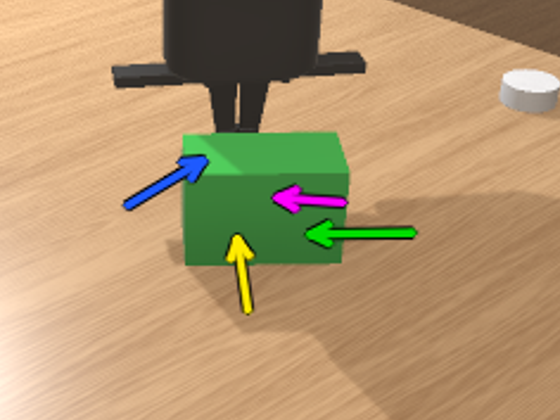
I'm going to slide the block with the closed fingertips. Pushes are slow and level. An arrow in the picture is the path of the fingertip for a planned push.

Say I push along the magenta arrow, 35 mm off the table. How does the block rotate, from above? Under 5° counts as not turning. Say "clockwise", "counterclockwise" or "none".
none
